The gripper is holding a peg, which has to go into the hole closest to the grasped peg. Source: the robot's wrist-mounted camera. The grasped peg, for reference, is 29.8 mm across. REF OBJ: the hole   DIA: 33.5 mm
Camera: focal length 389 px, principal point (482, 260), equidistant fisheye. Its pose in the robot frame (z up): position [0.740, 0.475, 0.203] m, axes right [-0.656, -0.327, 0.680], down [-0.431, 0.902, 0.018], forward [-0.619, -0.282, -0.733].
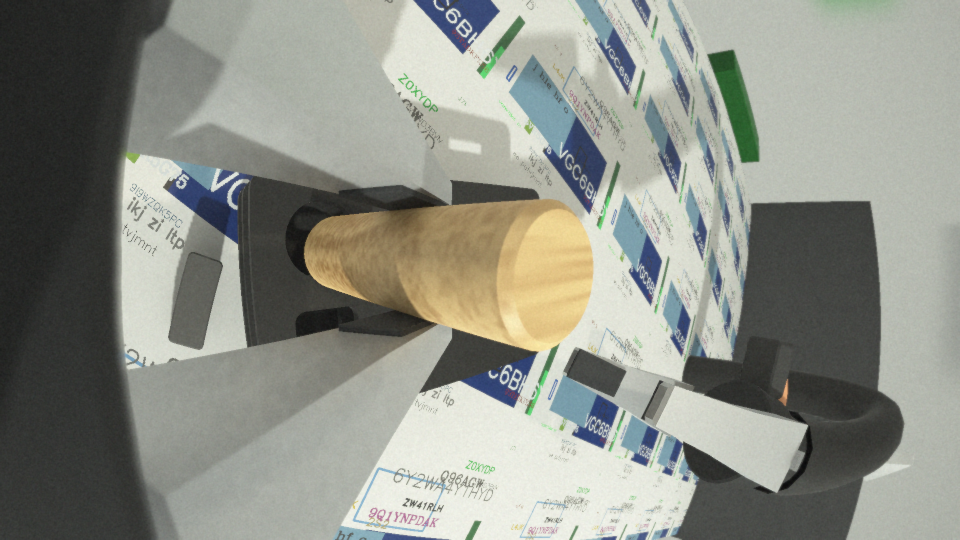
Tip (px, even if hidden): (336, 252)
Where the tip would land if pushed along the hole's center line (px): (331, 252)
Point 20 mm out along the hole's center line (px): (339, 237)

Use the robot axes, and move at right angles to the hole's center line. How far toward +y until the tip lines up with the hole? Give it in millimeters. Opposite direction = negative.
-3

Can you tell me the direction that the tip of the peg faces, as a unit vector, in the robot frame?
[0.02, -0.04, -1.00]

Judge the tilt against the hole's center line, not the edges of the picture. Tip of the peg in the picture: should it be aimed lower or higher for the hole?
lower
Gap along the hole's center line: 6 mm
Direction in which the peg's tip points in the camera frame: [-0.68, -0.06, 0.73]
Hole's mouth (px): (322, 239)
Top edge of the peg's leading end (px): (335, 221)

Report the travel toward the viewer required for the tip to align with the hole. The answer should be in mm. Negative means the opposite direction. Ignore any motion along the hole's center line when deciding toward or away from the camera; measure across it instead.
4
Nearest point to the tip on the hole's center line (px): (327, 238)
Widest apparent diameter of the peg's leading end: 62 px
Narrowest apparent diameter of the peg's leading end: 56 px
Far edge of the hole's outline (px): (357, 237)

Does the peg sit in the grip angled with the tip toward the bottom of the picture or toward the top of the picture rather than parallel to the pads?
Up

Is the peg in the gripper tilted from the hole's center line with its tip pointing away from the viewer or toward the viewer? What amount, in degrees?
Toward, 0.1 degrees
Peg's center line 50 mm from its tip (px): (396, 259)

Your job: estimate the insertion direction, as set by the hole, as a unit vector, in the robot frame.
[0.00, 0.00, -1.00]
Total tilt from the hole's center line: 2.4 degrees
